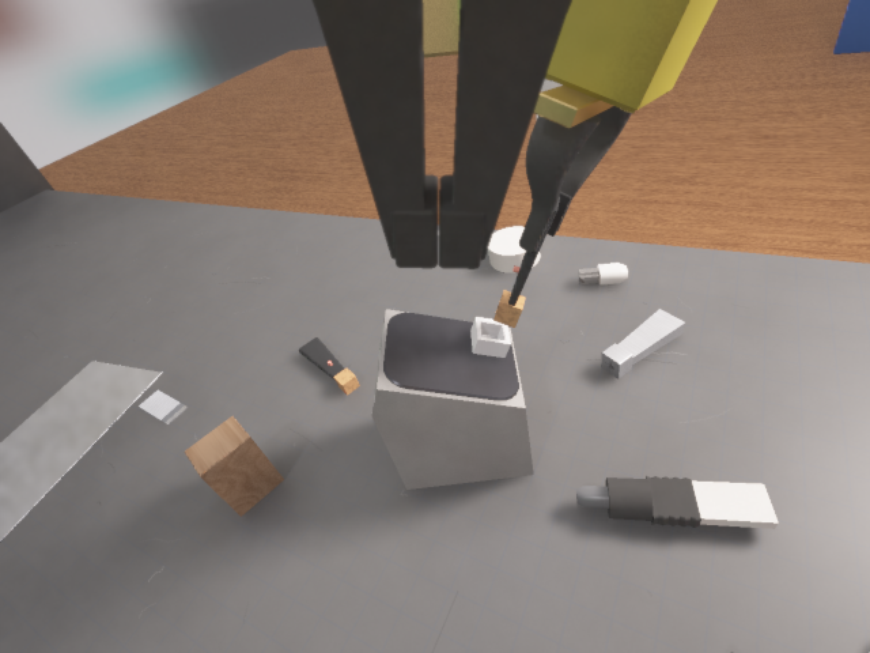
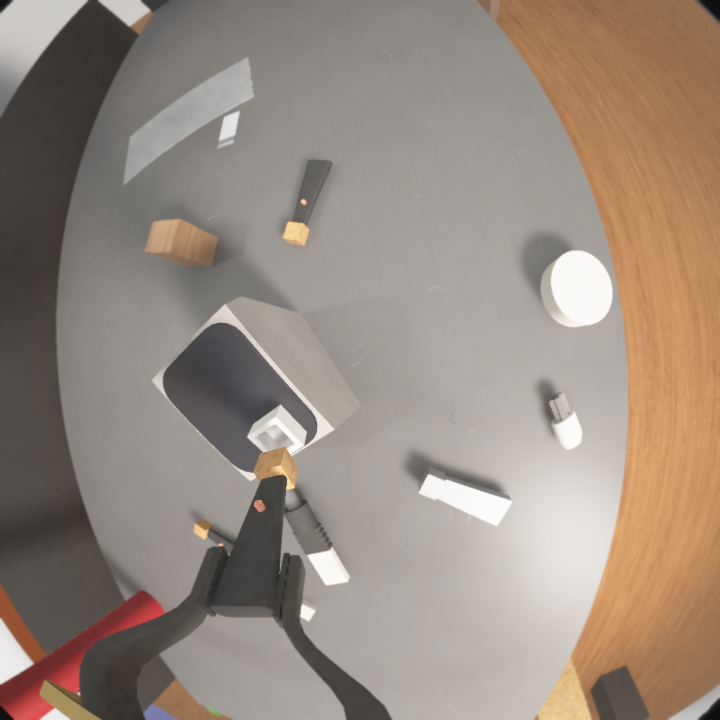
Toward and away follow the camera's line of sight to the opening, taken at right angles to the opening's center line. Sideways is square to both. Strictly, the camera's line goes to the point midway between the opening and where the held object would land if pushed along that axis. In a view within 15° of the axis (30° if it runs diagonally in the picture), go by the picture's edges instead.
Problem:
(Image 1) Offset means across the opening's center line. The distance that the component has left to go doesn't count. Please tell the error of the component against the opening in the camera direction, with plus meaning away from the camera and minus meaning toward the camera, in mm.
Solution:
+2.1 mm

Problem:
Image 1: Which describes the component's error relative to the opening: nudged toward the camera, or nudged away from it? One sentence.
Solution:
It's nudged away from the camera.

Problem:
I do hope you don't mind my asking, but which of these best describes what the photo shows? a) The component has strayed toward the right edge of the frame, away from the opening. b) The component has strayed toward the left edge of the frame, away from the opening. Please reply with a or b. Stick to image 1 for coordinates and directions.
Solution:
a

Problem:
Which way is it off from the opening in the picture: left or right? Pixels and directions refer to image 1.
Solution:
Right

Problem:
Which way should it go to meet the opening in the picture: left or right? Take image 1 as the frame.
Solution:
Left

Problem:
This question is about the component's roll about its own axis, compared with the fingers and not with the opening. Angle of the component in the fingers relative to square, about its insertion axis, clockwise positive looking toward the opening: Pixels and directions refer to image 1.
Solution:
-17°

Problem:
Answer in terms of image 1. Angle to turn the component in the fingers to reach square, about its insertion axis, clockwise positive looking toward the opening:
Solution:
+17°

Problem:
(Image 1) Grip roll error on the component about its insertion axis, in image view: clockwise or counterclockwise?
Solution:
counterclockwise

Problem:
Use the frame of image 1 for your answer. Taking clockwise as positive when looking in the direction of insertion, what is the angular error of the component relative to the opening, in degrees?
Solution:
17°

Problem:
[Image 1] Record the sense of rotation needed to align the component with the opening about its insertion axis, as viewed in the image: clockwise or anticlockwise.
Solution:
anticlockwise
